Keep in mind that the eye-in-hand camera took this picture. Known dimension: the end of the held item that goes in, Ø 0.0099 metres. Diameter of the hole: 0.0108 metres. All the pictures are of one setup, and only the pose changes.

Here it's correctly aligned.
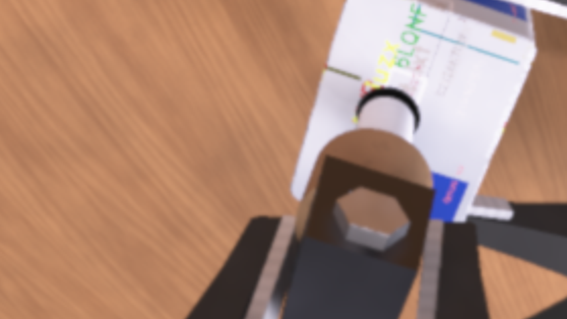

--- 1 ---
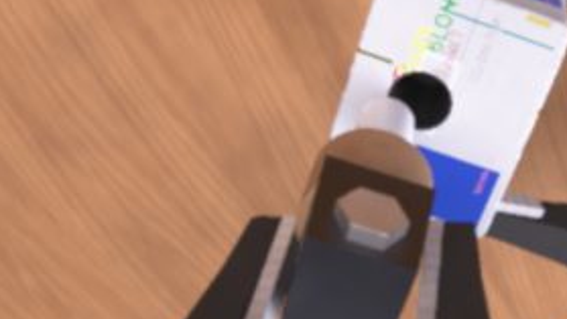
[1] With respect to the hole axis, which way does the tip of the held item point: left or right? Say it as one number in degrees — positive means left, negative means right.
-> 3
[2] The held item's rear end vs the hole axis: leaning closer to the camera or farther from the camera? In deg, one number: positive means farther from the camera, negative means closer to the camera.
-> 1
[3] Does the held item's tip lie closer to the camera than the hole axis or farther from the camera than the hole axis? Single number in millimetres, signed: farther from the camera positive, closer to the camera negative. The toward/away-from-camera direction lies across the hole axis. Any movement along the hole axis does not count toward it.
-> 5

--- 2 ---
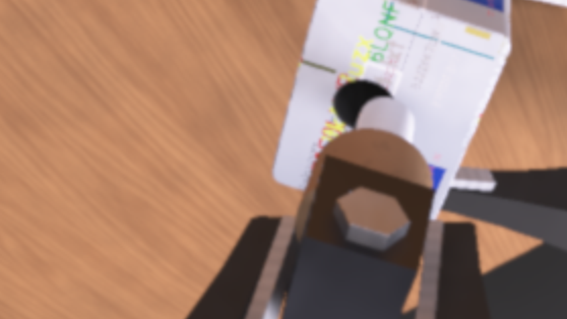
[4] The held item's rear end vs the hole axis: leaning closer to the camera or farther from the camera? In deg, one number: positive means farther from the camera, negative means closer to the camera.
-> -7

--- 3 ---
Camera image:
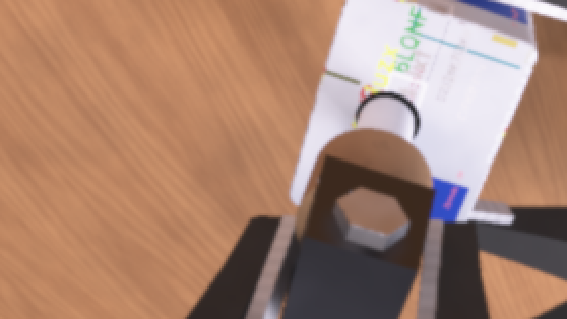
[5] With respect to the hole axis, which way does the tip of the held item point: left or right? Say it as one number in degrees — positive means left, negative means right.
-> 0
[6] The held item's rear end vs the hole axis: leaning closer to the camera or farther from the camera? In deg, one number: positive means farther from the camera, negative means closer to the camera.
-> 0

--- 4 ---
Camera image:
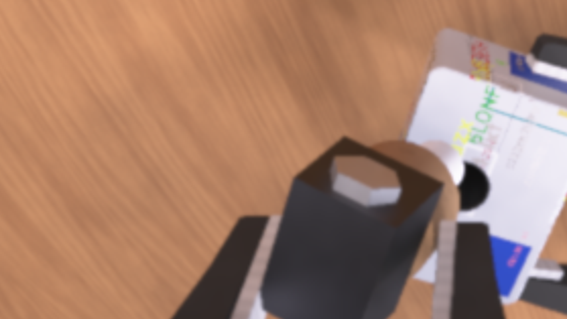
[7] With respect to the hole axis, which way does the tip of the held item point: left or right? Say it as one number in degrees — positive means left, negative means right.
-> -14
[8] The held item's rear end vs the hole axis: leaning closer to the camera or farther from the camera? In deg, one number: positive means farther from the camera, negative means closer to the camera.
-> -10
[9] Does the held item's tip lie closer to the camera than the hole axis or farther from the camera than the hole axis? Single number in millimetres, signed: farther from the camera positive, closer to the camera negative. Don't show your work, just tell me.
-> -9

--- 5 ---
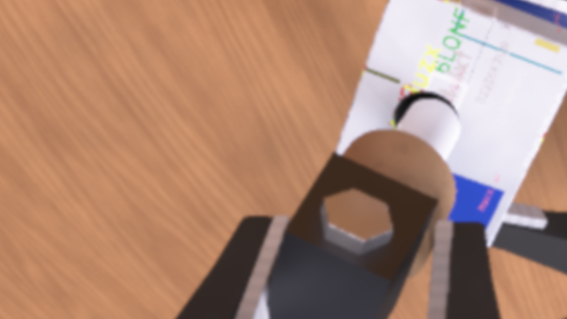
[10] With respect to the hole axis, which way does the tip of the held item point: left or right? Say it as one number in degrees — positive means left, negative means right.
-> -10
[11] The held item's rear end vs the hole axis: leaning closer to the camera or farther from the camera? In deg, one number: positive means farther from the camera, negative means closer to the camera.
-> 3
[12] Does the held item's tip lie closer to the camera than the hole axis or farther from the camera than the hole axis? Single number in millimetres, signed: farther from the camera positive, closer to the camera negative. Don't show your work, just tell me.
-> 0

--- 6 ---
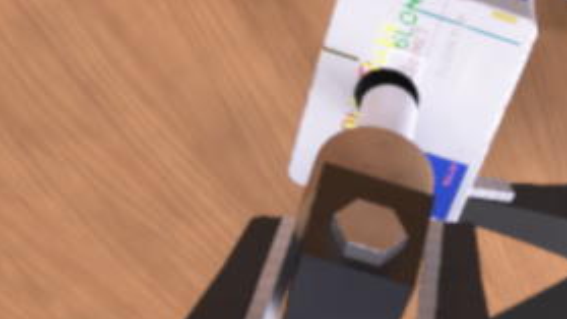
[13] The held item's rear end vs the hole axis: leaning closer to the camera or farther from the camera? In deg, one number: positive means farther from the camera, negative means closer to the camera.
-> 3
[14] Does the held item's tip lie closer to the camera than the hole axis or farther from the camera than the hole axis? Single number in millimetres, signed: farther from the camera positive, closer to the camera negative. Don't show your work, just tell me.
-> 1

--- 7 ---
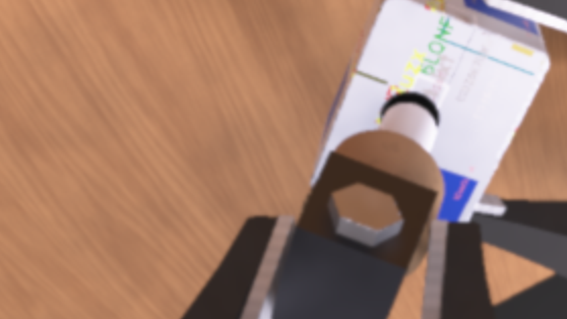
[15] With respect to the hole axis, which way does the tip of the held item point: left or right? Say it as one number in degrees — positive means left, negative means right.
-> -10
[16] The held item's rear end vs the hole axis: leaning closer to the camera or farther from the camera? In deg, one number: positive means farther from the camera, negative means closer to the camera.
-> -2
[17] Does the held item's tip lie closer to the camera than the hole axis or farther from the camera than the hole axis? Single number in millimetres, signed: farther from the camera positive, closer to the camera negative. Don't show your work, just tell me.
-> -5
